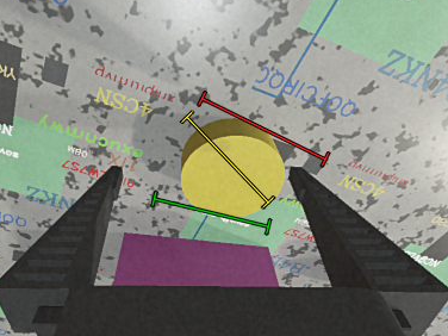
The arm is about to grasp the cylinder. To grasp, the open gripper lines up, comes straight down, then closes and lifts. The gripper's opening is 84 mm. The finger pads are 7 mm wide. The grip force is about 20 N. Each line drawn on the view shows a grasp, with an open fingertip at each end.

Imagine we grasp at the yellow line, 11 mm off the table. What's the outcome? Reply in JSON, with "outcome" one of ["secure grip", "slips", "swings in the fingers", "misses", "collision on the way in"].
{"outcome": "secure grip"}
